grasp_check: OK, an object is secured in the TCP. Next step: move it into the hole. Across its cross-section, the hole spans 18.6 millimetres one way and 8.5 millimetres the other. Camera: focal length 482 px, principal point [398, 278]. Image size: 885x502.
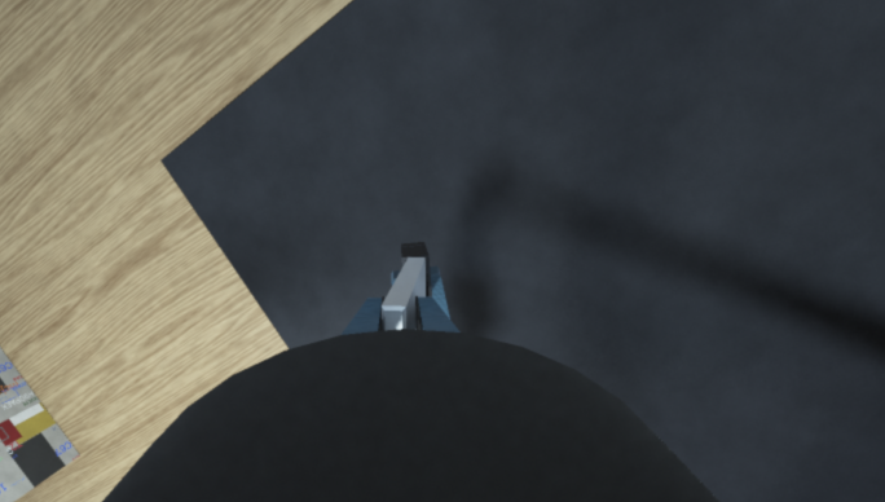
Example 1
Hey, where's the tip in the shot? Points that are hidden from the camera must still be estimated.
[417, 277]

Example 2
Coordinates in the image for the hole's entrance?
[417, 281]

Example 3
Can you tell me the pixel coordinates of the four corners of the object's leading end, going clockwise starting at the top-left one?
[410, 259], [423, 259], [423, 295], [411, 294]

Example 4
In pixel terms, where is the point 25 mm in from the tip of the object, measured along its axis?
[410, 294]

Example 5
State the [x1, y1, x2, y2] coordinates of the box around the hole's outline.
[405, 258, 429, 304]

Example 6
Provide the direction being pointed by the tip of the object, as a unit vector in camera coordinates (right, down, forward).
[0.14, -0.25, 0.96]

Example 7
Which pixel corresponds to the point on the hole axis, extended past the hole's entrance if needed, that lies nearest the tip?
[417, 282]

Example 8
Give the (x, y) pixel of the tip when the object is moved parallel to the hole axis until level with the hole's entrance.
[417, 277]

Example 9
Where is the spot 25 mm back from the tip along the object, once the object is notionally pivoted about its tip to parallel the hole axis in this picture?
[420, 293]

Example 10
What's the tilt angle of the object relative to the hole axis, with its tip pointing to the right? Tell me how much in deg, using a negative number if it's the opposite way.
8.0

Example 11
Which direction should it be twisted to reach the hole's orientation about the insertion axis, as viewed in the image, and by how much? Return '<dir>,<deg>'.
counterclockwise,4.3

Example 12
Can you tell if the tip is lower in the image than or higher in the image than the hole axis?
higher

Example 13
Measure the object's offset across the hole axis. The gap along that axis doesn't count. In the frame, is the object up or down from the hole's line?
It's up from the line in the frame.

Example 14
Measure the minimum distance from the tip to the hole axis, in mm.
1.9
